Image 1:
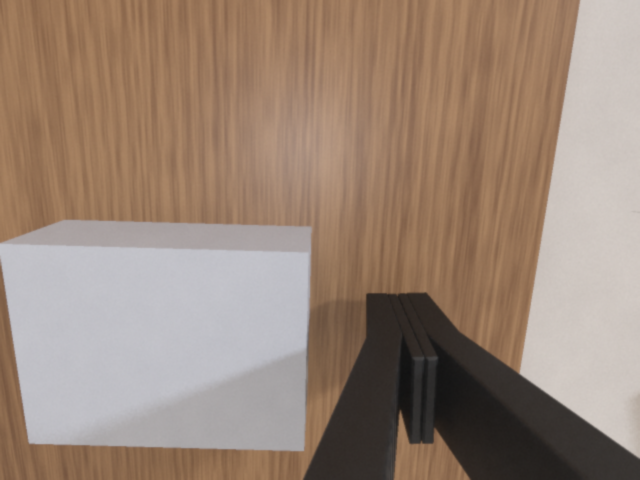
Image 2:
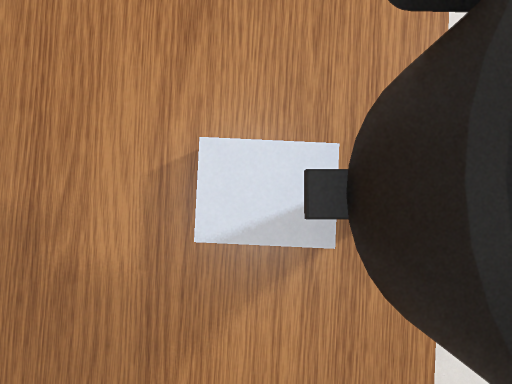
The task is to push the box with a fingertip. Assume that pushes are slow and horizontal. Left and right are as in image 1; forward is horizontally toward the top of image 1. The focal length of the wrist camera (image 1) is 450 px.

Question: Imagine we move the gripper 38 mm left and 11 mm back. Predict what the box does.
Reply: It slides, and turns clockwise by about 10° (seen from above).
